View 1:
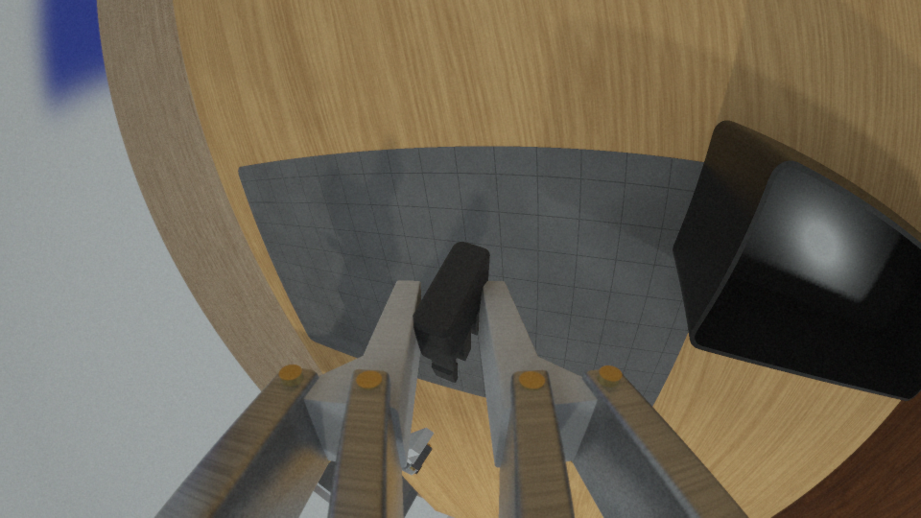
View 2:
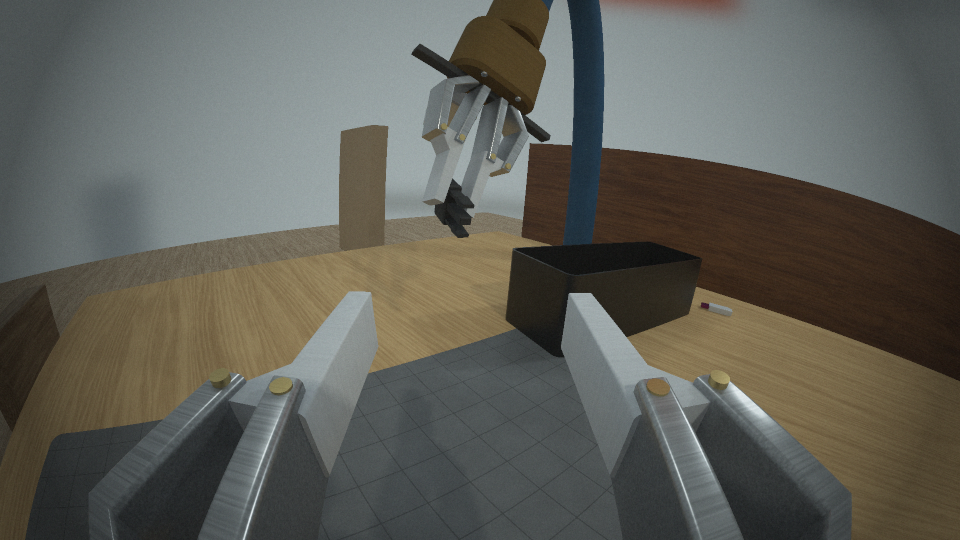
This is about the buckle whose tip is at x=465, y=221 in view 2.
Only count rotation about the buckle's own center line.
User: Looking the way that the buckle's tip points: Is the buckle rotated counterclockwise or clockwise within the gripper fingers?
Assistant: Clockwise
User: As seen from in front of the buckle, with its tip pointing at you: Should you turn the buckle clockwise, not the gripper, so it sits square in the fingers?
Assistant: Yes
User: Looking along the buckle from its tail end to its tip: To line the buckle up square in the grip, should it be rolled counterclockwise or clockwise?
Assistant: Counterclockwise
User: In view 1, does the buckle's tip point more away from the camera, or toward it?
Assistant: Away
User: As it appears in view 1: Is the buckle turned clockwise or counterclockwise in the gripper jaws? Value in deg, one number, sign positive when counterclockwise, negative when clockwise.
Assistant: -24
